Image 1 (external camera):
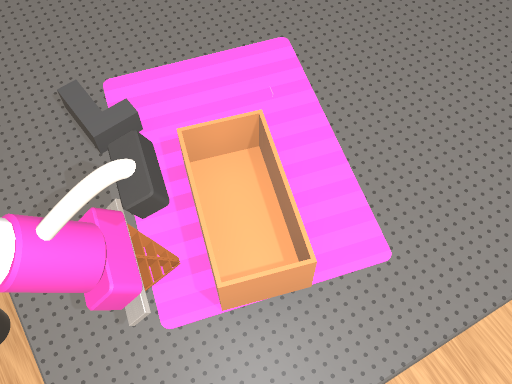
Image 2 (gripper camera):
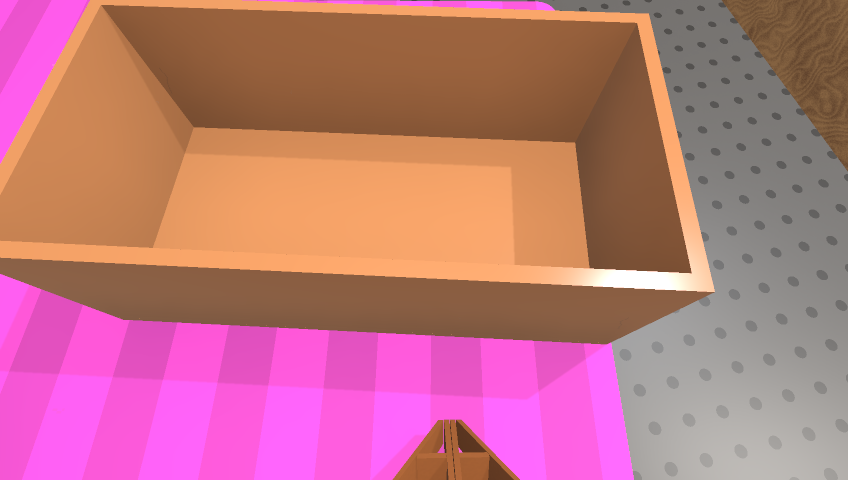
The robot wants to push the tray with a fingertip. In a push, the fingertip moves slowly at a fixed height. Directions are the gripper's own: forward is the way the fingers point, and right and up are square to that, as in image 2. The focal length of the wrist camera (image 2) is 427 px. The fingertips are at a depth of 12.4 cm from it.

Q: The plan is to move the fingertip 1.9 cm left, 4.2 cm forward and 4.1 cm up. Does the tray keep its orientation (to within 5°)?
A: Yes

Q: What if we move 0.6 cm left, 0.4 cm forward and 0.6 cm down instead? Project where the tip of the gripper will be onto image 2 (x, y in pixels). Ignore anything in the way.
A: (430, 436)
